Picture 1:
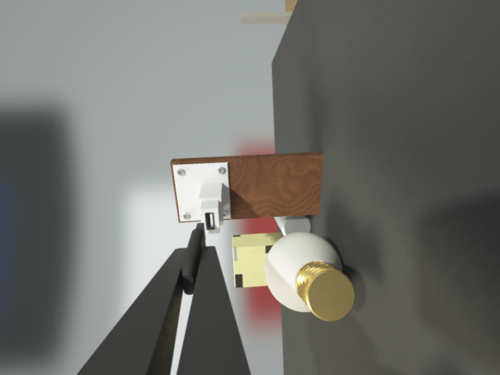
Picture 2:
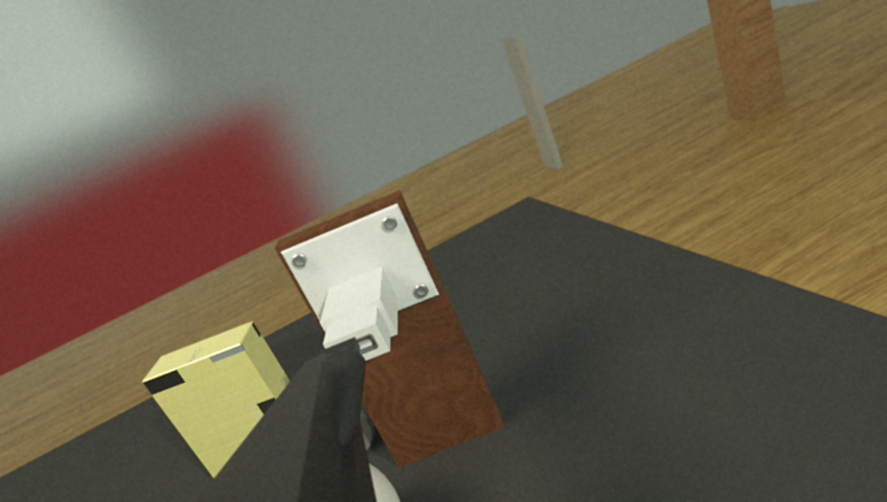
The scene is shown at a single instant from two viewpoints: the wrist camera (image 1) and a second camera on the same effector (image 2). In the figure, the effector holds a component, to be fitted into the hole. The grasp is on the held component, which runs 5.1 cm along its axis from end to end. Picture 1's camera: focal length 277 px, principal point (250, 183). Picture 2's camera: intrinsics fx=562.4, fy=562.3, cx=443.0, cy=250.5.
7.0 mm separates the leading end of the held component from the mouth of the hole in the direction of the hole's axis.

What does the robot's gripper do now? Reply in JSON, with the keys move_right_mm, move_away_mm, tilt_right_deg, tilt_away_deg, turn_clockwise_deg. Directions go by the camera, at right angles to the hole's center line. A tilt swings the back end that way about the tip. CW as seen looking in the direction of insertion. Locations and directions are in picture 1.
{"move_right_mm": 4.8, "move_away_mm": -3.6, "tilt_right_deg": 2, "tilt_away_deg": 0, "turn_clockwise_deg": 0}
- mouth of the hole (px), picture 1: (210, 221)
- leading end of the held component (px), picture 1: (201, 230)
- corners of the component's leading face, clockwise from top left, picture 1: (197, 222), (204, 222), (205, 238), (198, 238)
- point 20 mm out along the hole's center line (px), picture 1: (208, 237)
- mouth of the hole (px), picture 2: (356, 347)
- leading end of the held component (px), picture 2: (340, 348)
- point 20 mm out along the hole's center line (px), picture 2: (352, 382)
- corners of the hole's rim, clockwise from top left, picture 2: (336, 348), (370, 335), (377, 346), (343, 360)
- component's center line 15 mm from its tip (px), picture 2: (335, 373)
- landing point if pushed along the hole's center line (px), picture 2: (342, 337)
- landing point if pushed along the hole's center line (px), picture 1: (202, 225)
